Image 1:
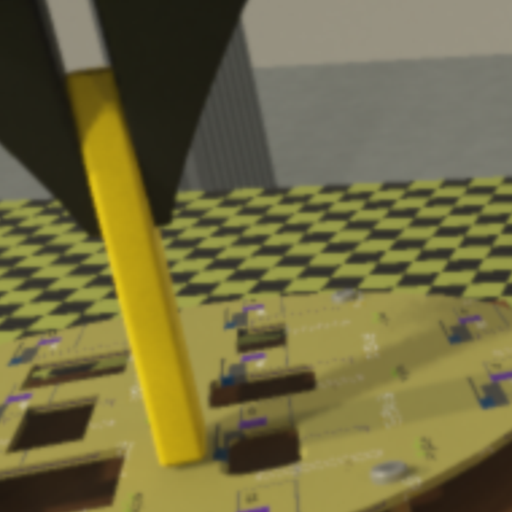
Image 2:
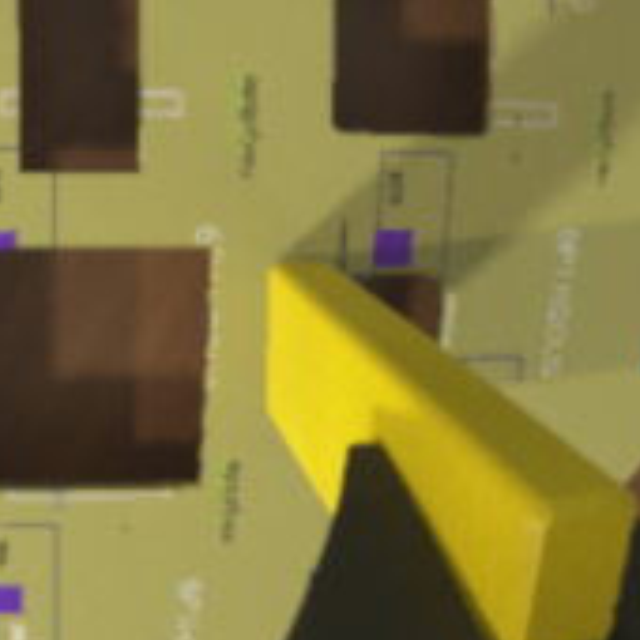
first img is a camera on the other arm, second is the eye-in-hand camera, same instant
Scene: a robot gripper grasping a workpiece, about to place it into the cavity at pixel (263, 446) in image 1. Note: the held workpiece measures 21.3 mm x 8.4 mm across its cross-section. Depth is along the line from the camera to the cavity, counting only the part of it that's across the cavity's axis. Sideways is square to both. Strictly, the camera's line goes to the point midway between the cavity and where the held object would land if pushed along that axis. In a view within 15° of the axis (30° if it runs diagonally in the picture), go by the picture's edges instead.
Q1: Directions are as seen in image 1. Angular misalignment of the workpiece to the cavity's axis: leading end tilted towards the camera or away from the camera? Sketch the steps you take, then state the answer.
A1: If it were straight, the workpiece would be seen about 72° from end-on
It's seen about 75° from end-on
Its rear end leans 75 - 72 = 3° away from the camera, so its leading end points towards the camera
So: towards
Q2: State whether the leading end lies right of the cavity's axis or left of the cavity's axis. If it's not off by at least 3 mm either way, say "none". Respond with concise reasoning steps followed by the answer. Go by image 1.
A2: Leading end at (185, 450), cavity at (263, 446)
Gap along the axis ≈ 0.6 mm
Pushed straight in, it lands at (185, 453)
Its miss has a component of 76.9 px left
Scale that way ≈ 5.34 px/mm
Offset = 76.9 / 5.34 = 14.4 mm
So: left
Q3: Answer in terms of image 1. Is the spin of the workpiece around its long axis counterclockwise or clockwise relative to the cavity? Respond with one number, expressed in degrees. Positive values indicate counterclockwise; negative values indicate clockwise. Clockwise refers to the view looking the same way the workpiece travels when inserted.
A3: 2
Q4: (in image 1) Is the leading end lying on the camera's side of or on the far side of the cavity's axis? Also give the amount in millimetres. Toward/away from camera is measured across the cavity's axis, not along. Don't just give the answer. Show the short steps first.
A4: Image 1: leading end at (185, 450), cavity at (263, 446)
Image 2: leading end at (297, 337), cavity at (395, 368)
Let g be the gap along the axis, d the offset away from image 1's camera, and s the offset to the right in image 1
s ≈ -14.4 mm
In image 1 it looks 2.4 mm out along the axis: 0.95 g + 0.31 d + 0.01 s = 2.4
In image 2 it looks -12.2 mm out along the axis: 0.48 g - 0.66 d + 0.58 s = -12.2
Solving: g = 0.6 mm, d = 6.3 mm
So: far side, 6.3 mm
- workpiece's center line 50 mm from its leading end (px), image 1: (124, 200)
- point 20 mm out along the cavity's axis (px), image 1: (241, 350)
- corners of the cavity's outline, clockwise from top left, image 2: (356, 275), (450, 274), (429, 452), (339, 457)
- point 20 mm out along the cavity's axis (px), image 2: (449, 424)
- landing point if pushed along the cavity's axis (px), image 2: (296, 336)
